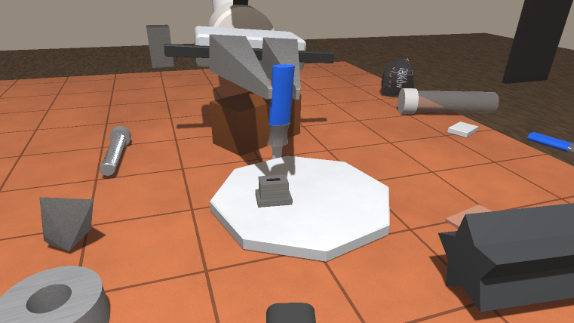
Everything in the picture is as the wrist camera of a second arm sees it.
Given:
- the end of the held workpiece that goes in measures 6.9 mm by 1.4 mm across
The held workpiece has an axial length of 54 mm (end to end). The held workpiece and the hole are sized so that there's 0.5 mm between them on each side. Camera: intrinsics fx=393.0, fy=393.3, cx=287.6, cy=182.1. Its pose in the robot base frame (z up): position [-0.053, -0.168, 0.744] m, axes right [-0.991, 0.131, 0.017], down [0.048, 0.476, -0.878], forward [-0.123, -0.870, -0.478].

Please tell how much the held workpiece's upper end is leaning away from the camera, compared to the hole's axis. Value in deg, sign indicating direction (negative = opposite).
1

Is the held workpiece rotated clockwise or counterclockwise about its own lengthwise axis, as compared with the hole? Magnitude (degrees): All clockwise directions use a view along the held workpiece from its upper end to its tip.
Can't tell exactly from this view: probably between 7° counterclockwise and 48° counterclockwise. I'd look again from closer, or from another side.

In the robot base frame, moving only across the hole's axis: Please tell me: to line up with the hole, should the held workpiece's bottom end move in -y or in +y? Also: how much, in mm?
+y, 6.9 mm

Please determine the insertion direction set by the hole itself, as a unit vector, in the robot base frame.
[0.00, 0.00, -1.00]

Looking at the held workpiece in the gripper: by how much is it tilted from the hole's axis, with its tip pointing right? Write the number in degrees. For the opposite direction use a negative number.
-4

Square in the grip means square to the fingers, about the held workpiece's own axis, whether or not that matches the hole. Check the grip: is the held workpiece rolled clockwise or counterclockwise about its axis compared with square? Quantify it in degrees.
Hard to tell from this view: probably between 14° counterclockwise and 55° counterclockwise. I'd look again from closer, or from another side.

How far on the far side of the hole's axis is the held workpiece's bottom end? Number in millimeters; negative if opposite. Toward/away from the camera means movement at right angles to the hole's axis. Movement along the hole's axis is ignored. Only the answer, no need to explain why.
7.1

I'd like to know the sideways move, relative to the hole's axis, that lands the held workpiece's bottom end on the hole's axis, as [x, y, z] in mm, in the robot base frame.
[2.6, 6.9, 0.0]

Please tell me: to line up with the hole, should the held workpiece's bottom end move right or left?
left

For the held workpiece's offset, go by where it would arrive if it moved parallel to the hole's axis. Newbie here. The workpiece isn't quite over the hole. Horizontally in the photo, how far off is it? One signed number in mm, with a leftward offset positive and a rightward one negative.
-1.9 mm
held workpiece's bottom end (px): (276, 157)
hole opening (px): (273, 179)
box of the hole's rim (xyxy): [266, 178, 280, 180]
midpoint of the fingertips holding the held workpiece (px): (284, 94)
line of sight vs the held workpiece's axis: 66°
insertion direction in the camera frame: [-0.02, 0.88, 0.48]
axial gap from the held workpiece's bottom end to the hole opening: 11.0 mm
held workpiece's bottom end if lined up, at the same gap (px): (273, 162)
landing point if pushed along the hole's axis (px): (276, 174)
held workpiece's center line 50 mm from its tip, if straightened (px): (276, 73)
